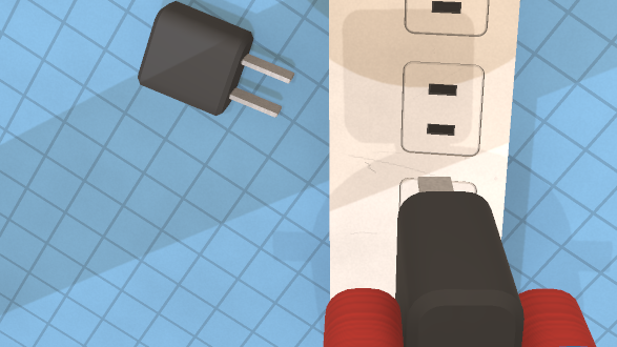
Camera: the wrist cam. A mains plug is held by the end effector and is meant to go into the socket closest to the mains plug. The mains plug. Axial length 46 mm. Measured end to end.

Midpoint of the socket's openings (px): (441, 109)
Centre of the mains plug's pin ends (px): (432, 207)
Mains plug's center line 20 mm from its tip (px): (443, 269)
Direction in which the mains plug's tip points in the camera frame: [-0.01, -0.32, 0.95]
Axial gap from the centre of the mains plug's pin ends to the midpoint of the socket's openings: 72.8 mm
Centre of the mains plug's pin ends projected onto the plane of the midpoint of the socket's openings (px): (443, 78)

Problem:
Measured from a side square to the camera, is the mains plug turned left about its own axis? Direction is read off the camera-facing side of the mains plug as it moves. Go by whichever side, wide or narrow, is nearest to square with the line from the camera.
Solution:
No

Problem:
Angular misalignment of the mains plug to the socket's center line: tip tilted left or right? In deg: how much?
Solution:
8° left

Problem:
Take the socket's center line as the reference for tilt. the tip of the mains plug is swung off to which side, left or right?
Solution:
left

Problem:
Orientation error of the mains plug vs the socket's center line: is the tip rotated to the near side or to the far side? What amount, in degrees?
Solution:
1° to the near side

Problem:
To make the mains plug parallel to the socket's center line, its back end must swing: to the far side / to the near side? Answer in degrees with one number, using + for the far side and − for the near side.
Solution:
-1

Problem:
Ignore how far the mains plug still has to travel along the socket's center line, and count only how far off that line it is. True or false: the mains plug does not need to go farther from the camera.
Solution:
False
